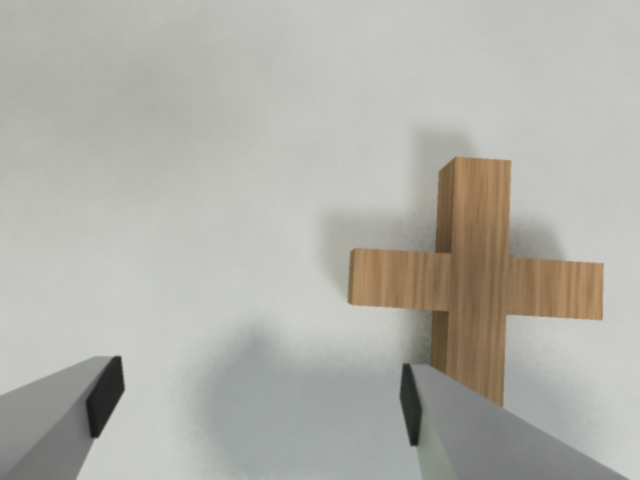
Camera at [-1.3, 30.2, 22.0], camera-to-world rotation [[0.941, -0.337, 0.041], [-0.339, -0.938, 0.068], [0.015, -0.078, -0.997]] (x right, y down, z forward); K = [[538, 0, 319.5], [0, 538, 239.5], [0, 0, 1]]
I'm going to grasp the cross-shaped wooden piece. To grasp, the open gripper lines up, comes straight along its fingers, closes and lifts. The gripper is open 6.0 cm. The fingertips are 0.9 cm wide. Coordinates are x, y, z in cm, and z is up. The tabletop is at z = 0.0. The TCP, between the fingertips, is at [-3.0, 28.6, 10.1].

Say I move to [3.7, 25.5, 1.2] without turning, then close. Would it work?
Yes
